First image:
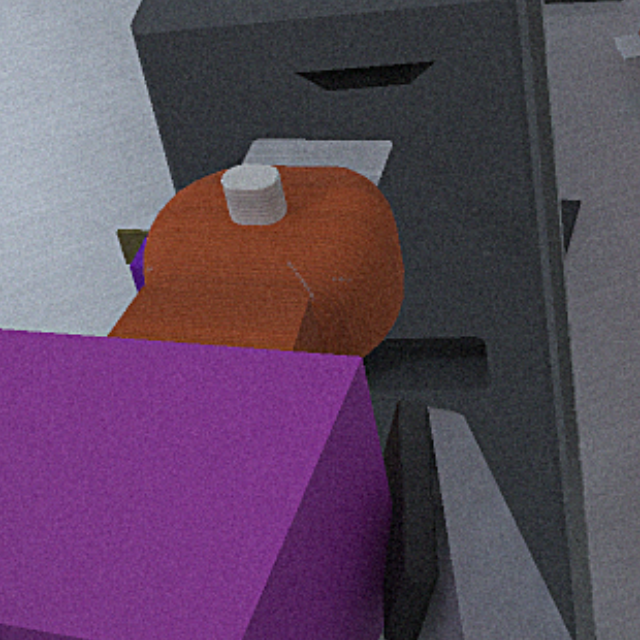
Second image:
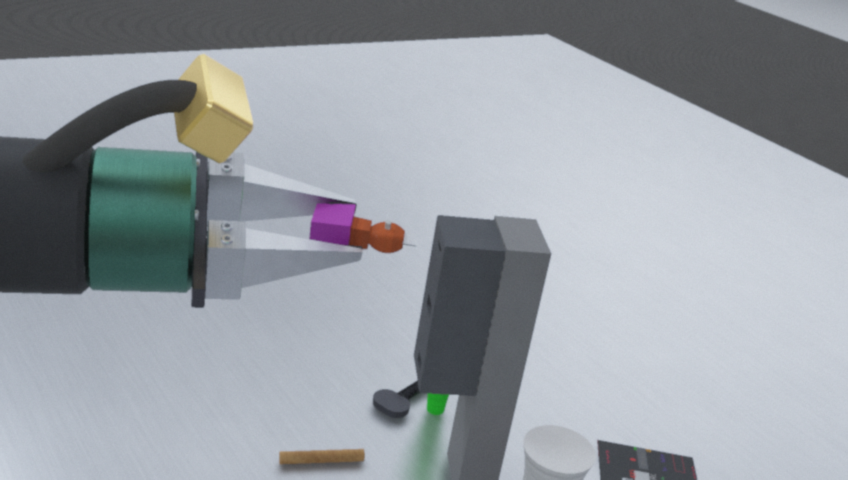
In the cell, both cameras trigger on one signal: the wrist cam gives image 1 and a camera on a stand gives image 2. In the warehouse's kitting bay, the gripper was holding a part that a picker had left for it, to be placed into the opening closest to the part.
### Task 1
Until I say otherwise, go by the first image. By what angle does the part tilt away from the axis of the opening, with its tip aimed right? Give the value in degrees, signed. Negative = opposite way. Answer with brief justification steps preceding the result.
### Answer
Tip at (324, 149)
30 mm back along its center line: (210, 414)
If it were straight, that would be at (275, 414)
The difference has a component of 64.9 px left
At about 15.41 px/mm, that's 64.9 / 15.41 = 4.2 mm
Its back end leans asin(4.2 / 30) = 8° that way, so its tip points right
Answer: 8

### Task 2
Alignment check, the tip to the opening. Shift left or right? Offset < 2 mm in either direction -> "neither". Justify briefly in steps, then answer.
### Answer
Tip at (324, 149), opening at (366, 77)
Gap along the axis ≈ 11.1 mm
Pushed straight in, it lands at (338, 78)
Its miss has a component of 27.8 px left
Scale that way ≈ 11.27 px/mm
Offset = 27.8 / 11.27 = 2.5 mm
Answer: Right

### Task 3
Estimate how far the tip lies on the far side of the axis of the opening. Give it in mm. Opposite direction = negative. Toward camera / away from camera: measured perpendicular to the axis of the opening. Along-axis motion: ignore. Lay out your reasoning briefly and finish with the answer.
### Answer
The first image: tip at (324, 149), opening at (366, 77)
The second image: tip at (417, 241), opening at (439, 246)
Let g be the gap along the axis, d the offset away from the first image's camera, and s the offset to the right in the first image
s ≈ -2.5 mm
In the first image it looks 6.4 mm out along the axis: 0.53 g + 0.85 d + 0.02 s = 6.4
In the second image it looks 11.3 mm out along the axis: 0.98 g + 0.12 d - 0.12 s = 11.3
Solving: g = 11.1 mm, d = 0.6 mm
Answer: 0.6

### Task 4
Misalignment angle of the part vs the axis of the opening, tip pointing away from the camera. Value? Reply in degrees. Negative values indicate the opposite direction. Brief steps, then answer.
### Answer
Tip at (324, 149)
30 mm back along its center line: (210, 414)
If it were straight, that would be at (275, 414)
The difference has a component of 15.8 px farther from the camera
At about 10.68 px/mm, that's 15.8 / 10.68 = 1.5 mm
Its back end leans asin(1.5 / 30) = 3° that way, so its tip points closer to the camera
Answer: -3
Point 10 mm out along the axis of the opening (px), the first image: (356, 140)
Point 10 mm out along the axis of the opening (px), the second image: (419, 244)
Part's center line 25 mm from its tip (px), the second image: (367, 234)
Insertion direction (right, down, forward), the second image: [0.98, 0.08, 0.16]
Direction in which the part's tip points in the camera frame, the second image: [0.99, 0.14, 0.02]
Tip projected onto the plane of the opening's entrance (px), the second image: (438, 243)
